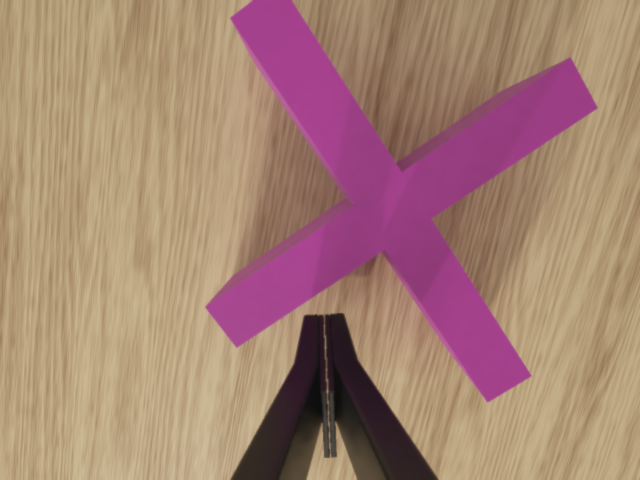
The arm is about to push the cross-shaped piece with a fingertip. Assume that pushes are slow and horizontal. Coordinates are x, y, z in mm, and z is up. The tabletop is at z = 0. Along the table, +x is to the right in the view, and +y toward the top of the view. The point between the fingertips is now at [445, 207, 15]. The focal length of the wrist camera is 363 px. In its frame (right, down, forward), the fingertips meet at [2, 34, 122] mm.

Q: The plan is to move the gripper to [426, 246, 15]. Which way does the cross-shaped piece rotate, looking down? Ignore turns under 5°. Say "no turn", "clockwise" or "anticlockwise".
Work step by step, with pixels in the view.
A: The push goes from [325, 341] to [264, 226].
In the view, it goes mostly up.
The center of mass is at [381, 206].
The push's line passes left of the center of mass.
Pushing up, left of the center of mass, turns it clockwise.
Answer: clockwise
